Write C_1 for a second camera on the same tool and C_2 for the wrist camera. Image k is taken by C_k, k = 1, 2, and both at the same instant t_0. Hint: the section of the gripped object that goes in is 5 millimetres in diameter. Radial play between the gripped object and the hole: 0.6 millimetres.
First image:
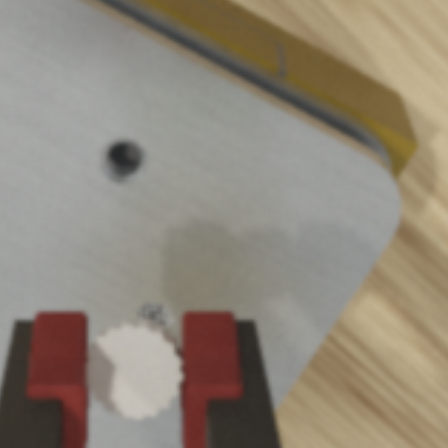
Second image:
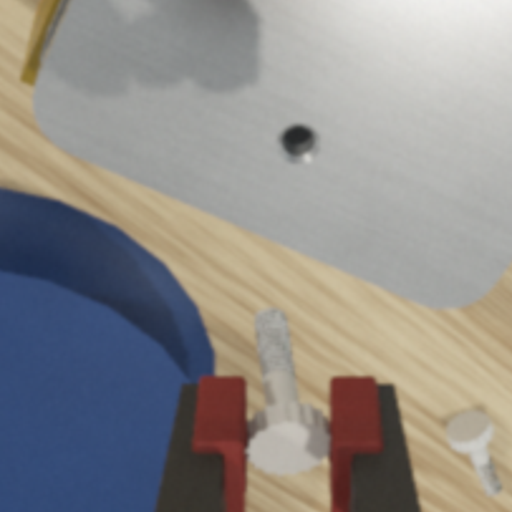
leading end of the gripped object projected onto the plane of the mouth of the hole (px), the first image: (165, 173)
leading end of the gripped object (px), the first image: (154, 319)
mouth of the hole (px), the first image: (123, 161)
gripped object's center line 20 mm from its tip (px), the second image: (285, 421)
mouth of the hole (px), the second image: (298, 144)
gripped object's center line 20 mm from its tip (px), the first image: (137, 361)
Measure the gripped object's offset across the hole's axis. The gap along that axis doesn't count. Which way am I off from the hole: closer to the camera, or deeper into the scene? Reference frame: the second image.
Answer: Closer to the camera.
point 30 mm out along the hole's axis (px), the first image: (113, 229)
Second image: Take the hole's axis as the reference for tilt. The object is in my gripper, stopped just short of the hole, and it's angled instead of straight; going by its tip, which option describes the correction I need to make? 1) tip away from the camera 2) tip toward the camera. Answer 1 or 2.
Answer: 1
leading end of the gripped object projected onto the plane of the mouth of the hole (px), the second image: (259, 134)
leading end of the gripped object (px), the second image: (270, 318)
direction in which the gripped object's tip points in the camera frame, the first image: [0.12, -0.30, 0.95]
